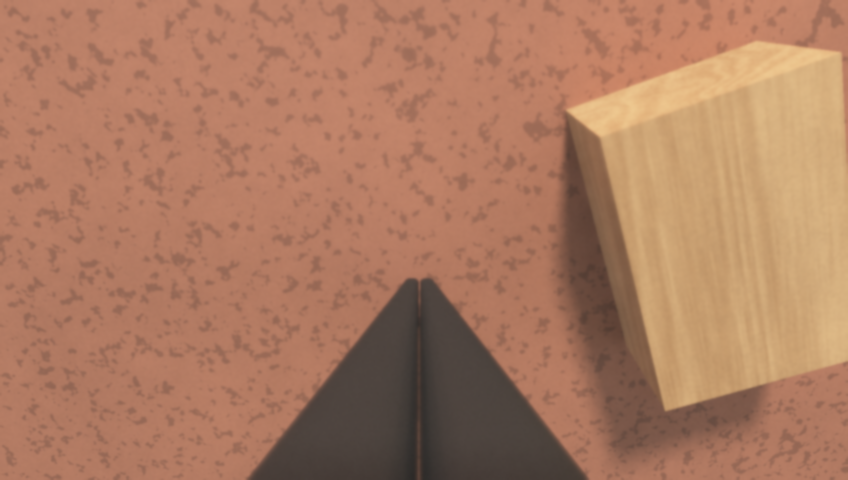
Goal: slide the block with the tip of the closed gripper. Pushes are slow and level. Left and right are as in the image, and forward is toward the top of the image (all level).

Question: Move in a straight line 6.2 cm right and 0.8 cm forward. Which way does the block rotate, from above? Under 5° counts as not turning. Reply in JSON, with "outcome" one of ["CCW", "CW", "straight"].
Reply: {"outcome": "CCW"}

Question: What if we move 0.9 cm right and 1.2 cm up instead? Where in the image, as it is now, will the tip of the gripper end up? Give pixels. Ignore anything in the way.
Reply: (467, 344)

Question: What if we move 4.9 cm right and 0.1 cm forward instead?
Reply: (654, 307)

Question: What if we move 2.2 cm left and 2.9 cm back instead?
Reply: (324, 418)

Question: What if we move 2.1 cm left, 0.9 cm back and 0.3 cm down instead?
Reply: (322, 341)

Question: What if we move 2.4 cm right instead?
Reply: (533, 311)

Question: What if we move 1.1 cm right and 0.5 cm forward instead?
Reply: (472, 290)
